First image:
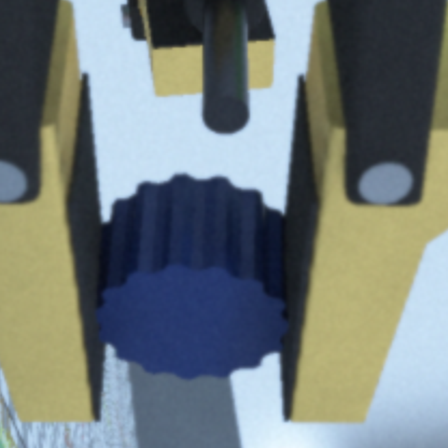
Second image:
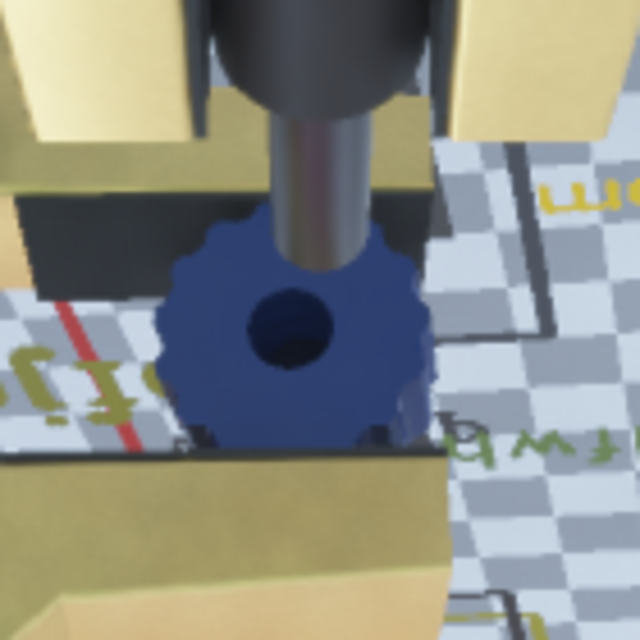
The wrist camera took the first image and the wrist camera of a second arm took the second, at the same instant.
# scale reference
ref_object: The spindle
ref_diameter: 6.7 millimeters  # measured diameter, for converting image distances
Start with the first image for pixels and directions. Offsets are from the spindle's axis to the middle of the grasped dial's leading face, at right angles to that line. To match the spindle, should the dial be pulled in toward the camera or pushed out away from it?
Pushed out

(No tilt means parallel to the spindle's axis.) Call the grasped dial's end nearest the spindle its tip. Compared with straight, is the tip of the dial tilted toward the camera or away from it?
The tip is tilted 5.0° toward the camera.

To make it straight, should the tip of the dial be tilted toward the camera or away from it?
The tip should be tilted 5.0° away from the camera.

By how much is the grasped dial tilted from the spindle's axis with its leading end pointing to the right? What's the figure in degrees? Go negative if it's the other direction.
1.6

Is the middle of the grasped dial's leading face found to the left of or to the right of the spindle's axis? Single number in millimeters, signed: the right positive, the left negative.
-3.8
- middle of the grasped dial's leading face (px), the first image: [195, 239]
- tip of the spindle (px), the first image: [225, 115]
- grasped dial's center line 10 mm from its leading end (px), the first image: [192, 305]
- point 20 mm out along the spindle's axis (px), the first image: [226, 215]
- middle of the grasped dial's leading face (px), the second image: [290, 328]
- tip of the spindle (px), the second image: [319, 227]
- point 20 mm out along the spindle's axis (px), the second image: [319, 340]
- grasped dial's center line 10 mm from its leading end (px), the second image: [302, 372]
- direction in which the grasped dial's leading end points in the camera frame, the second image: [-0.09, -0.49, -0.87]
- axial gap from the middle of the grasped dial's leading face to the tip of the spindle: 26.5 mm
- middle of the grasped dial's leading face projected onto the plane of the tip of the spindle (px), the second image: [286, 178]
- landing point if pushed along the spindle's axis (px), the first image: [198, 101]
